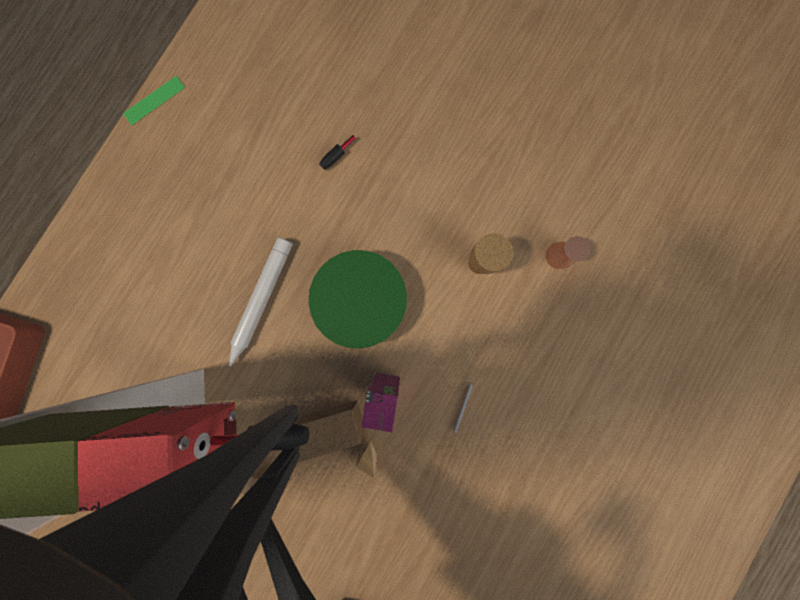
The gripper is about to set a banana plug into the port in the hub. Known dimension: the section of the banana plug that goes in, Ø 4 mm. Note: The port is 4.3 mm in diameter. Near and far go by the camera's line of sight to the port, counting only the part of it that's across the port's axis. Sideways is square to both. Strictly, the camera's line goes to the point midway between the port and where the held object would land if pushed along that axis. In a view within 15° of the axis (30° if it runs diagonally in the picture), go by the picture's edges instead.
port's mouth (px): (202, 445)
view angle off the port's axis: 56.0°
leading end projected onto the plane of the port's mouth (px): (208, 441)
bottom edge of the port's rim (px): (201, 451)
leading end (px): (211, 440)
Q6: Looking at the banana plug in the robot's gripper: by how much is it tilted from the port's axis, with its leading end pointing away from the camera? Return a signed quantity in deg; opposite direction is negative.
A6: 2.4
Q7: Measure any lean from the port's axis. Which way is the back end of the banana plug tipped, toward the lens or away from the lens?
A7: Toward the lens
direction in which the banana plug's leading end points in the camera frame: [-0.99, 0.09, 0.06]
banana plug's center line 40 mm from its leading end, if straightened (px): (299, 434)
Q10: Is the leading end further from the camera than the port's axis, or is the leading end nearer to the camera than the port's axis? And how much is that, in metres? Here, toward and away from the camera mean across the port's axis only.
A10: further, 0.0034 m
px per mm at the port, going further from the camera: 1.5
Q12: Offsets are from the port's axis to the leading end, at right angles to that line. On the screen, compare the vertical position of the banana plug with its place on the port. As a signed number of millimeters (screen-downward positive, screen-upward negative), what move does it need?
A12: +1.7 mm
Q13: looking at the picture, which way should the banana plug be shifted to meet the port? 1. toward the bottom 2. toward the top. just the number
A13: 1
